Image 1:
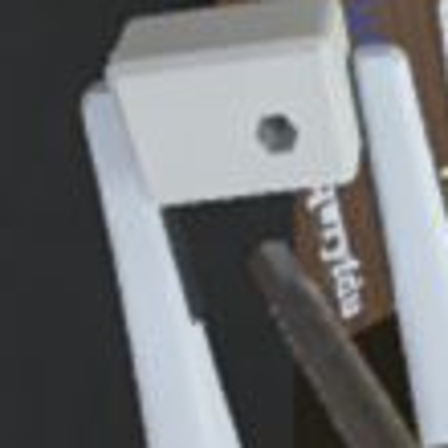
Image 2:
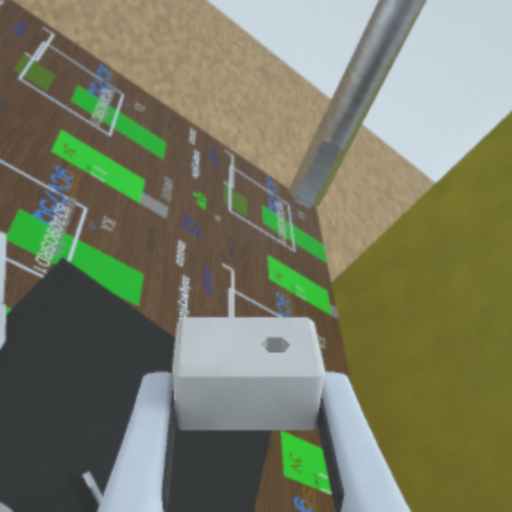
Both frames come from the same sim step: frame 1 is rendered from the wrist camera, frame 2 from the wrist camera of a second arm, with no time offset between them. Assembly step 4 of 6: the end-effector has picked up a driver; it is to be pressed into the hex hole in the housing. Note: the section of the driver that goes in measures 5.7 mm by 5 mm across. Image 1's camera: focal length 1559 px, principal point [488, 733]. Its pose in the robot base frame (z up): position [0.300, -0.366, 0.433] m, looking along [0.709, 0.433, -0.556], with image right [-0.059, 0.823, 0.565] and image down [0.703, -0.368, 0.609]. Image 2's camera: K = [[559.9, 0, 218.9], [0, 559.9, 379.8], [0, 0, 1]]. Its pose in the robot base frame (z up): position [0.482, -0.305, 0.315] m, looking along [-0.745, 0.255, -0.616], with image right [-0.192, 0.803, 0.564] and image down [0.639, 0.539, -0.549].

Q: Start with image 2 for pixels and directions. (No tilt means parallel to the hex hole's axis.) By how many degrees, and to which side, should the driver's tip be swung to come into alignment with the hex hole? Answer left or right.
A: 21.0 degrees, right

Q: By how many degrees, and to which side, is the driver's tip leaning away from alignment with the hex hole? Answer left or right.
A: 21.0 degrees, left

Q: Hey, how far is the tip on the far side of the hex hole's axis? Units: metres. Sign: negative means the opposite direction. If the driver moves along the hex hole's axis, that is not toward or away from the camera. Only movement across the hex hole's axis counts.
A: -0.0015

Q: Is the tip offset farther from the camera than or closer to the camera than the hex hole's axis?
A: closer

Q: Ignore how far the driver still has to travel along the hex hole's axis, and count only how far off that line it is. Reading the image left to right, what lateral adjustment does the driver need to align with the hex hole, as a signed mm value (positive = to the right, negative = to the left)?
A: -2.5 mm

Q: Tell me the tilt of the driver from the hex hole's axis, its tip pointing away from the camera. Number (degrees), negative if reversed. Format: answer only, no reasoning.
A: -3.5

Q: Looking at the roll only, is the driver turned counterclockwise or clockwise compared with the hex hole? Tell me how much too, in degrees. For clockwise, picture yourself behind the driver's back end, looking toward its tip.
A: 12.5° clockwise
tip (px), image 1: [271, 261]
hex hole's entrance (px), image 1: [276, 134]
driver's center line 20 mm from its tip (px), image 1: [317, 338]
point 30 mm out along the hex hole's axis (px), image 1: [249, 246]
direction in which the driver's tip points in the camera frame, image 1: [-0.35, -0.63, 0.70]
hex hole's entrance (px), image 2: [275, 344]
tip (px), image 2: [302, 200]
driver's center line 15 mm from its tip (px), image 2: [349, 107]
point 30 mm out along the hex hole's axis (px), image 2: [287, 200]
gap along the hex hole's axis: 0.0308 m
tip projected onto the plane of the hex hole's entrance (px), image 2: [287, 350]
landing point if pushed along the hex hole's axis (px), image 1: [296, 145]

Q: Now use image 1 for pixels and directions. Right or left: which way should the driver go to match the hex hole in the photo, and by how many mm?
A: Left, 2.8 mm
